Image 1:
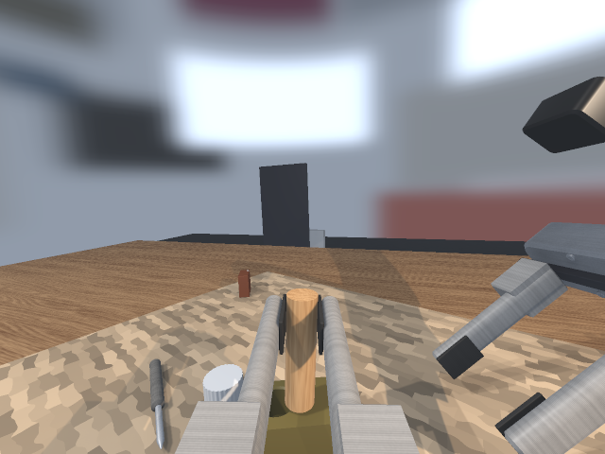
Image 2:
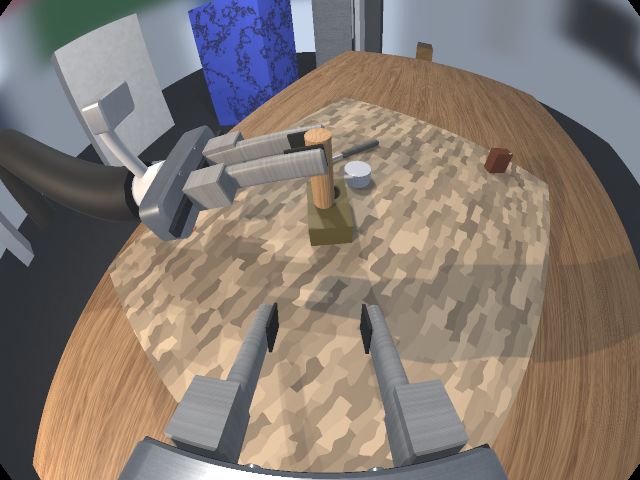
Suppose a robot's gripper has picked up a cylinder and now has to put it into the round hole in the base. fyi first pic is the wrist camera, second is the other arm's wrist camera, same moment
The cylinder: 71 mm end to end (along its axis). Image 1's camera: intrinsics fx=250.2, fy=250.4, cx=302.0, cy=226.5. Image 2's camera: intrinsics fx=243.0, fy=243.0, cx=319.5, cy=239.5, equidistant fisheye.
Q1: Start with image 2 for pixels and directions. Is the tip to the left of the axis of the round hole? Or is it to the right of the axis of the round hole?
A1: left
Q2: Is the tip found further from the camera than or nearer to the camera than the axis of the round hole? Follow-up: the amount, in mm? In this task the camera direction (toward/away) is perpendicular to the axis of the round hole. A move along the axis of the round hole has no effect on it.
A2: nearer, 15.1 mm
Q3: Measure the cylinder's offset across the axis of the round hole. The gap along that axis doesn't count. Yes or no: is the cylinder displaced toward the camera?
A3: Yes
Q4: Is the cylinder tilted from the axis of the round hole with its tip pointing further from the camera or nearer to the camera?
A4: further
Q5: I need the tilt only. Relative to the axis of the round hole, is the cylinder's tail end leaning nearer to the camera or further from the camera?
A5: nearer
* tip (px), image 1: (299, 399)
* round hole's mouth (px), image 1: (276, 400)
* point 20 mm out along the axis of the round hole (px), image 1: (275, 372)
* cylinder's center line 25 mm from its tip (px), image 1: (300, 364)
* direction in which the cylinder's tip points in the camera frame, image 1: [-0.02, 0.99, 0.14]
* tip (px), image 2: (324, 200)
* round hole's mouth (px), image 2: (328, 192)
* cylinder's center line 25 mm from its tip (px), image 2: (322, 181)
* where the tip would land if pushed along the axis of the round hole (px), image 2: (324, 203)
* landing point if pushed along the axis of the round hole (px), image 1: (299, 404)
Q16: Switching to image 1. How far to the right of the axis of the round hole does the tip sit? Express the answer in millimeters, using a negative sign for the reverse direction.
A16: +14.8
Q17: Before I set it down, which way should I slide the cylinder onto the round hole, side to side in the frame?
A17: Left
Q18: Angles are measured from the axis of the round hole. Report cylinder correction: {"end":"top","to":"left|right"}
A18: {"end":"top","to":"left"}
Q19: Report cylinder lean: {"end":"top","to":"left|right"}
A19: {"end":"top","to":"right"}
